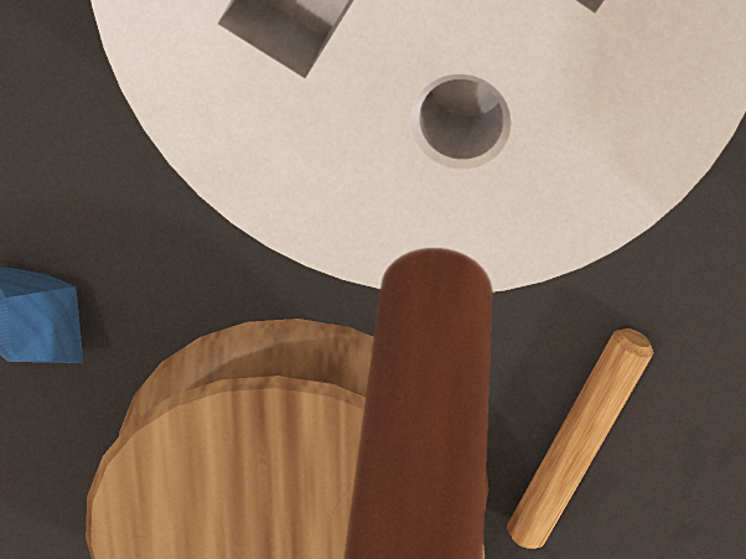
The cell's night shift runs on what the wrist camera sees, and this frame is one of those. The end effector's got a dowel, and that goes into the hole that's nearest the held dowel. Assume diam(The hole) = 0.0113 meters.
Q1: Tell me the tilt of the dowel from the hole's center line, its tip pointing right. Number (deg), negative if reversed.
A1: -2

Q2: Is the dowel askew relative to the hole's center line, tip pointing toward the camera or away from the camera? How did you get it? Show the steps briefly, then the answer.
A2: Tip at (437, 287)
30 mm back along its center line: (415, 533)
If it were straight, that would be at (409, 466)
The difference has a component of 71.6 px away from the camera
At about 10.65 px/mm, that's 71.6 / 10.65 = 6.7 mm
Its back end leans asin(6.7 / 30) = 13° that way, so its tip points toward the camera
=> toward

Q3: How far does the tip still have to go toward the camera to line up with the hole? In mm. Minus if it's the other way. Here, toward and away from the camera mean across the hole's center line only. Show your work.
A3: Tip at (437, 287), hole at (460, 122)
Gap along the axis ≈ 56.3 mm
Pushed straight in, it lands at (466, 94)
Its miss has a component of 28.1 px toward the camera
Scale that way ≈ 7.21 px/mm
Offset = 28.1 / 7.21 = 3.9 mm
=> -3.9

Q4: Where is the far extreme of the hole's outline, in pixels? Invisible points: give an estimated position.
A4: (454, 161)

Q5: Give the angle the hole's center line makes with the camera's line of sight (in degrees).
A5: 20°

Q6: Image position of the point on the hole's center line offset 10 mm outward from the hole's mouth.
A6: (456, 149)
